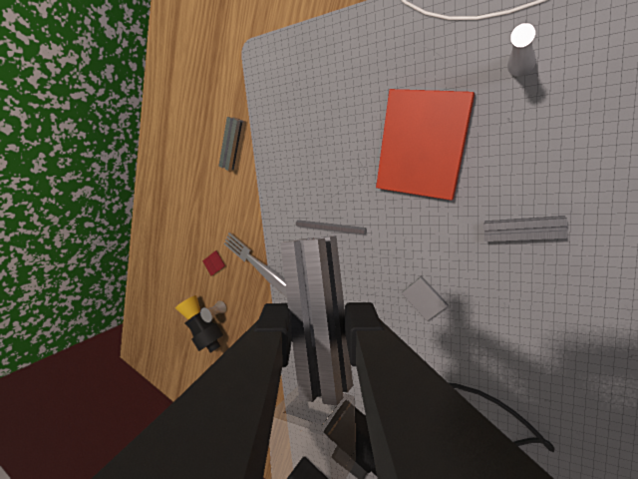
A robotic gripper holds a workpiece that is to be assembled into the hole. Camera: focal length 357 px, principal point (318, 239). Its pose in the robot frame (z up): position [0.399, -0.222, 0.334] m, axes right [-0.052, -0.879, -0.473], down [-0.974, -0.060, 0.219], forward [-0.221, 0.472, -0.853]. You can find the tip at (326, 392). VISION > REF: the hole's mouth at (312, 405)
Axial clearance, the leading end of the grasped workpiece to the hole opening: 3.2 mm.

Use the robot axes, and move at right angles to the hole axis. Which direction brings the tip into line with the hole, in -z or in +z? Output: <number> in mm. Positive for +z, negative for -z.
4.9
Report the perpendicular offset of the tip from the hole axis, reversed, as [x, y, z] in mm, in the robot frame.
[0.3, 3.4, 4.9]
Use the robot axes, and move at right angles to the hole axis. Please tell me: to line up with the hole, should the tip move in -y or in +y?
+y
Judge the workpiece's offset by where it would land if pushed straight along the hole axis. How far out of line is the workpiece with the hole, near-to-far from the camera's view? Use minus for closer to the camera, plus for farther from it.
+2.6 mm
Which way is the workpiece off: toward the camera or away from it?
Away from the camera, 2.6 mm.
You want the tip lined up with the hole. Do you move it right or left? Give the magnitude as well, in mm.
5.4 mm left
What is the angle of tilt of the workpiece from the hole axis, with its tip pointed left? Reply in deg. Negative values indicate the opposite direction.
-5
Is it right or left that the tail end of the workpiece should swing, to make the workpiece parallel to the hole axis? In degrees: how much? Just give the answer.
5 degrees right
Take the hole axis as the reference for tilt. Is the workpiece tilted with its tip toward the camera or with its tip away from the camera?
It's tilted 6° with its tip toward the camera.
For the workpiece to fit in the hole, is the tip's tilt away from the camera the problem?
No
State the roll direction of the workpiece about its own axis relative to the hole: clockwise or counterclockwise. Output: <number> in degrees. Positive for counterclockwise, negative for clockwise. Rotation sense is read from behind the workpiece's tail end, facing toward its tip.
1
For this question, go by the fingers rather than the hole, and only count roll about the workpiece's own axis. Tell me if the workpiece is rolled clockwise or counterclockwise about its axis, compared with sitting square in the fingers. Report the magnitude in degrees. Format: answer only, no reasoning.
28 degrees clockwise
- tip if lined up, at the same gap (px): (312, 397)
